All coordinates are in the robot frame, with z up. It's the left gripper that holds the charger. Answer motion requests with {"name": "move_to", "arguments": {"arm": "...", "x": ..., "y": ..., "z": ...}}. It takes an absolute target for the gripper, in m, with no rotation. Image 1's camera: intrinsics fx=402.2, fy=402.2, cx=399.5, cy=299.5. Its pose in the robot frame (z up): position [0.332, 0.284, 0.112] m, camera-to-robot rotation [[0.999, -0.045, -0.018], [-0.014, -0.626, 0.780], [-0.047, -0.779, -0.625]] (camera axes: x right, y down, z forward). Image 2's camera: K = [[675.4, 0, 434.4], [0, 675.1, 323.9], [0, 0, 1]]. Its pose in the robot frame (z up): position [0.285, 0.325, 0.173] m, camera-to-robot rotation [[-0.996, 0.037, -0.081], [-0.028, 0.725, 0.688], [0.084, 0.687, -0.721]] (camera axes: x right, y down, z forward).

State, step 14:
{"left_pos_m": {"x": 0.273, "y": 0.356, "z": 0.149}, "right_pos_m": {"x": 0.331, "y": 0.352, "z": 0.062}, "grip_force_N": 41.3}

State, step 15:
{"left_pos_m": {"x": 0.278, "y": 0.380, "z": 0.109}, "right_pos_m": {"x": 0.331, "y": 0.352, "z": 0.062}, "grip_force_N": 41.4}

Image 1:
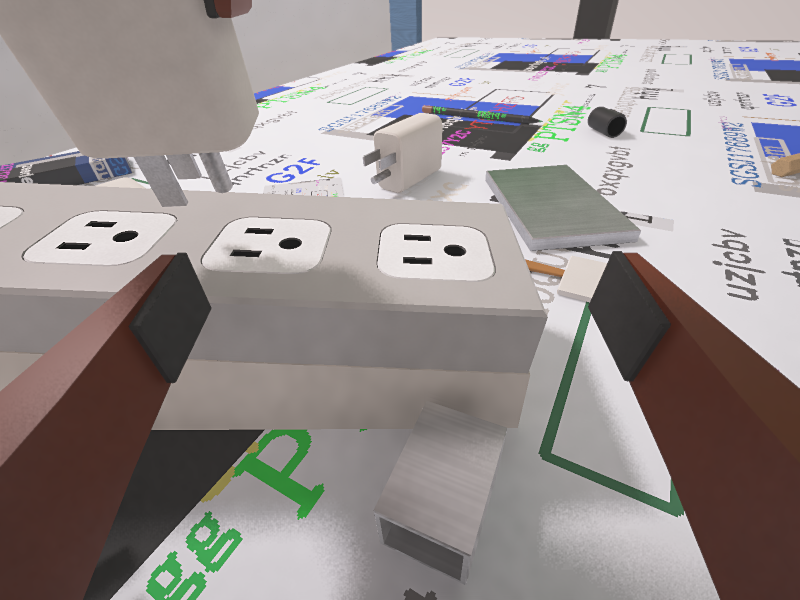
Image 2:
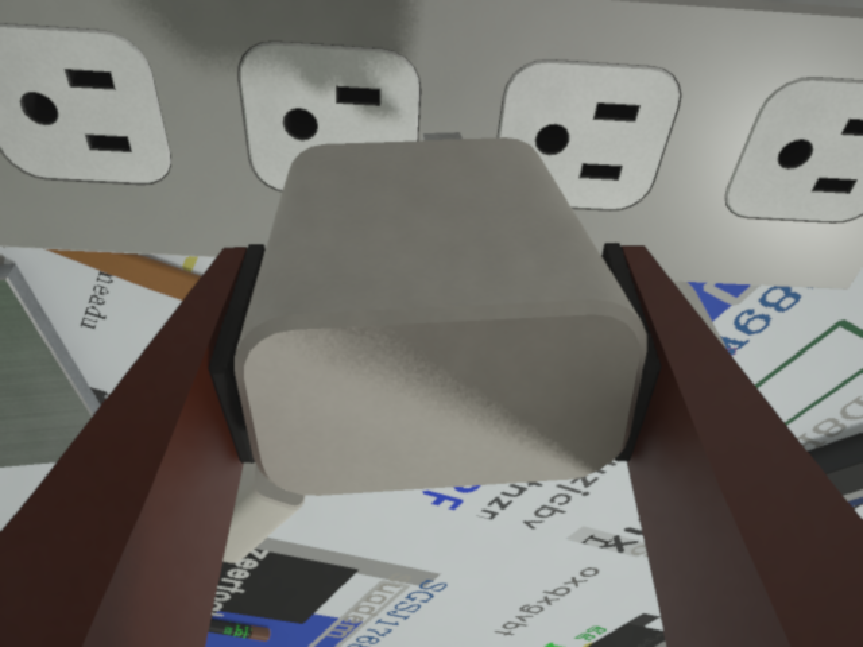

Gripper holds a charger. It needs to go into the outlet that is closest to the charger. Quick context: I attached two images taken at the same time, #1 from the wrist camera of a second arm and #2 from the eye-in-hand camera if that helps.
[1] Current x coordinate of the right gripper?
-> 0.331 m
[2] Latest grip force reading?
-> 41.4 N
